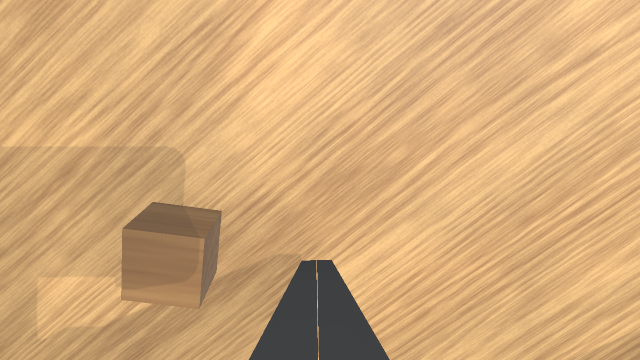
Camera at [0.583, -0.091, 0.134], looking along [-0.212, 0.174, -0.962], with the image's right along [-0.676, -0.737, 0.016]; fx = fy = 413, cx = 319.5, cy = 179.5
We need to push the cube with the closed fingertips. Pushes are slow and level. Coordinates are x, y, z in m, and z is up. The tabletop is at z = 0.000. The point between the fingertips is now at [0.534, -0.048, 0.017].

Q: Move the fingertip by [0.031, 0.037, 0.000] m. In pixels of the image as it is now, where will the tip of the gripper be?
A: [165, 287]

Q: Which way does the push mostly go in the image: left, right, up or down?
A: left

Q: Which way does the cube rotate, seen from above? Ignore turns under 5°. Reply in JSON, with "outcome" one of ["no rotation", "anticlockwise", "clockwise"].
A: {"outcome": "clockwise"}
